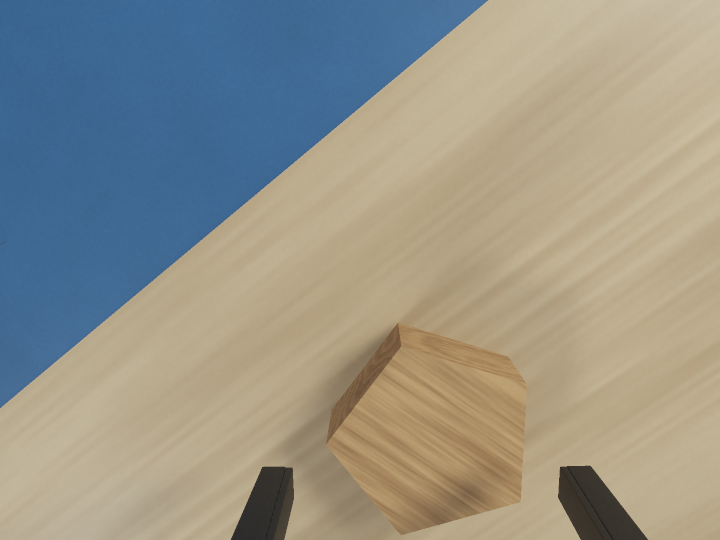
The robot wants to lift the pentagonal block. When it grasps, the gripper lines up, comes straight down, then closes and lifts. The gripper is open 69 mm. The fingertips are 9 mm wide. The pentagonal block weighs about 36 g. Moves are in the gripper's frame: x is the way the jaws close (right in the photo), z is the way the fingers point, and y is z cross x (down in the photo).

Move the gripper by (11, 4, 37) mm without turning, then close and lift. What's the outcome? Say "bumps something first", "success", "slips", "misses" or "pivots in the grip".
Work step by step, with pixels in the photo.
Open fingertips: (342, 425) and (551, 424)
Their height above the table: 9 mm
Way in: a finger hits the pentagonal block at (338, 435).
Answer: bumps something first

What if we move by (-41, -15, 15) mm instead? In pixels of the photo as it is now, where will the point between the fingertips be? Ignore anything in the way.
(274, 404)

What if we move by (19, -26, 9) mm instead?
(494, 375)

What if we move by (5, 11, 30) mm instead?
(432, 456)

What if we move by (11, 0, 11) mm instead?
(459, 458)
